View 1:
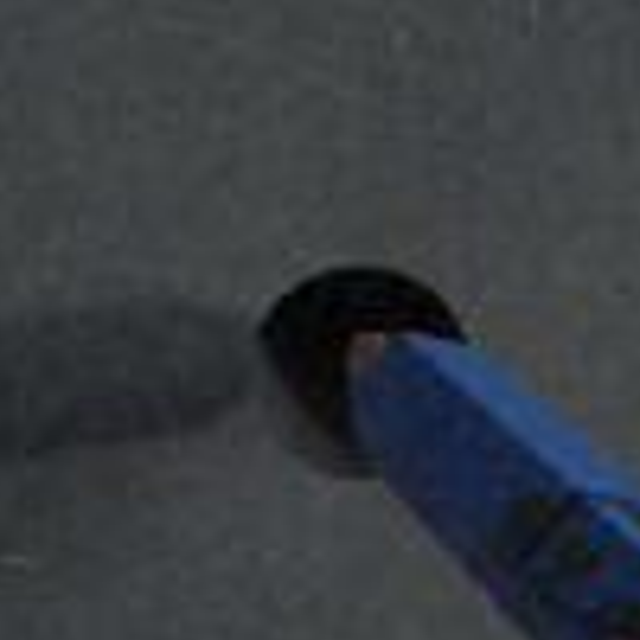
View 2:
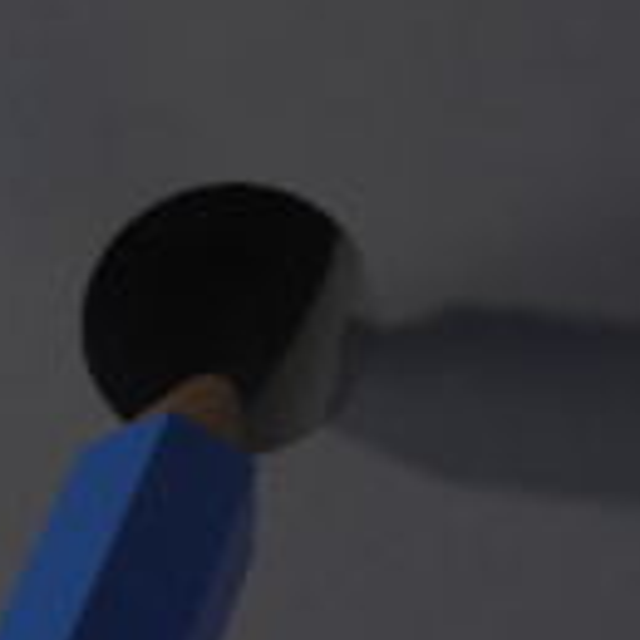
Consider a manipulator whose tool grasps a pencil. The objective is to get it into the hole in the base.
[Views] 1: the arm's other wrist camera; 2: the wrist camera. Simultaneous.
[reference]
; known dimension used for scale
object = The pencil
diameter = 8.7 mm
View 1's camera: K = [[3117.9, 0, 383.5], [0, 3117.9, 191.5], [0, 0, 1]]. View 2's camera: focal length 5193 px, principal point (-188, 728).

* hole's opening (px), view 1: (360, 373)
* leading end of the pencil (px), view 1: (353, 339)
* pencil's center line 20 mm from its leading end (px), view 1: (440, 423)
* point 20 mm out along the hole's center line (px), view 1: (365, 480)
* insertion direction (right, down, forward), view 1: [-0.02, -0.23, 0.97]
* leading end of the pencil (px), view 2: (224, 370)
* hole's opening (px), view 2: (229, 322)
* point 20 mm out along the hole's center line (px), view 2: (265, 503)
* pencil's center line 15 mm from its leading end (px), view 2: (170, 496)
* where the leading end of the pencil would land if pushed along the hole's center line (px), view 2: (223, 368)
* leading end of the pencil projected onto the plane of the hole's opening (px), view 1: (353, 338)
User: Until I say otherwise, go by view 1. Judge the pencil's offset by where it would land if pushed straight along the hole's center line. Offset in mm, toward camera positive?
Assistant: 2.2 mm
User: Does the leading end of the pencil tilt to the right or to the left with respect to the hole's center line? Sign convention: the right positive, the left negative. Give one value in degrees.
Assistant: -13
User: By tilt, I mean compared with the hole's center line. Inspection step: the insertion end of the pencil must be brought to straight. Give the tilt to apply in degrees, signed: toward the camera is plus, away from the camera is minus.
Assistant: 2°
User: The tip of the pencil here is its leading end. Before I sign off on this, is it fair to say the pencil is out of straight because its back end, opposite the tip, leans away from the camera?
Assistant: No
